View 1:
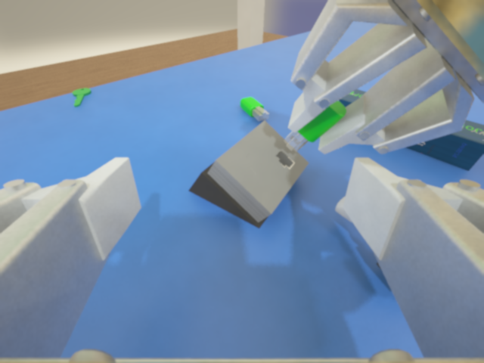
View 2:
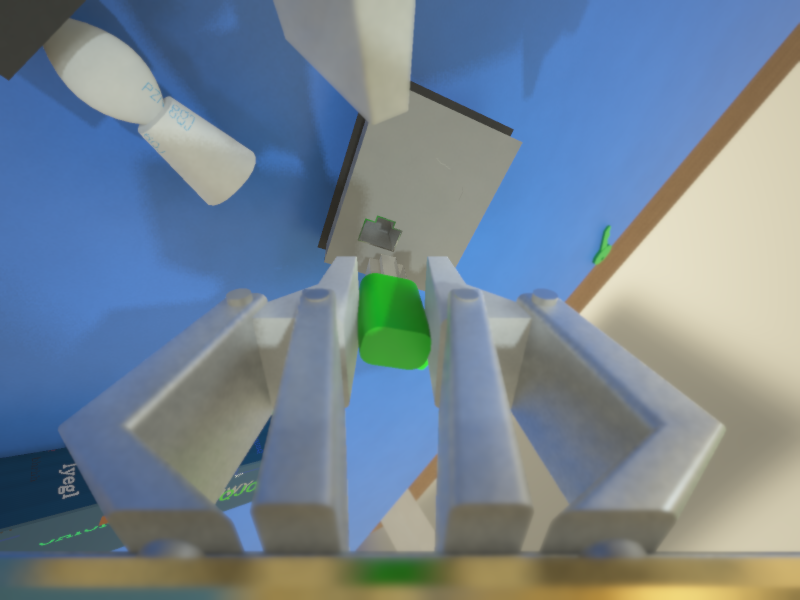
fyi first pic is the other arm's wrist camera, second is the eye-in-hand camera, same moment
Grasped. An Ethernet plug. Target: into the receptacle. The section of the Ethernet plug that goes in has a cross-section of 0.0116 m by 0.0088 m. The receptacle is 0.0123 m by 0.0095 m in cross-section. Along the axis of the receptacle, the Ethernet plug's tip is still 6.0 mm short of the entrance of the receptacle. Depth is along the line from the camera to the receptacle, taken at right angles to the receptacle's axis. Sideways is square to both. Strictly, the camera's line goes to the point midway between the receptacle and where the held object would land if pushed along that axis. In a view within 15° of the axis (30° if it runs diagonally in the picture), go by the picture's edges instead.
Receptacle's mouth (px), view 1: (285, 159)
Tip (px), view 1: (291, 144)
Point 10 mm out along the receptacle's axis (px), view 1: (293, 151)
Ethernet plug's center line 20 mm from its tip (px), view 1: (310, 126)
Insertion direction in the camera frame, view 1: [-0.42, 0.45, 0.79]
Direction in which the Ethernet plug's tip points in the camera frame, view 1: [-0.43, 0.43, 0.80]
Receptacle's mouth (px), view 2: (380, 235)
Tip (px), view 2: (384, 269)
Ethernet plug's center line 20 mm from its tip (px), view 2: (388, 301)
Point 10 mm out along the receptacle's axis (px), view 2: (382, 248)
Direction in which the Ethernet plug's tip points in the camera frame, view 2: [-0.09, -0.51, 0.85]
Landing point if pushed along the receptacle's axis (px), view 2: (382, 261)
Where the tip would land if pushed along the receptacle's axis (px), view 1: (286, 149)

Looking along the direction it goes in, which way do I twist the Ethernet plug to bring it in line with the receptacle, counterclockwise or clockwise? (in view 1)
Twist it 6° clockwise.

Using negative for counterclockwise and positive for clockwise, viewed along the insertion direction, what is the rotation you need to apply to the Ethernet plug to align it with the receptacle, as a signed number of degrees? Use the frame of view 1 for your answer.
+6°

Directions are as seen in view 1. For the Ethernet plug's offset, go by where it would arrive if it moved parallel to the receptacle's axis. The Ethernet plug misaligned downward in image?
No

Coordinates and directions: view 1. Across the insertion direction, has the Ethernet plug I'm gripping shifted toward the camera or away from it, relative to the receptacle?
It has shifted away from the camera.

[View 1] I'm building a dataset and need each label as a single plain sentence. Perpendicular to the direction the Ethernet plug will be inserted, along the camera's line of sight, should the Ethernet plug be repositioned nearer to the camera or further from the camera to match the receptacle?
It should be repositioned nearer to the camera.

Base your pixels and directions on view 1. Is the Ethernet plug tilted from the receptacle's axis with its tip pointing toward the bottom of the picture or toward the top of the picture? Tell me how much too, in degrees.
1° up
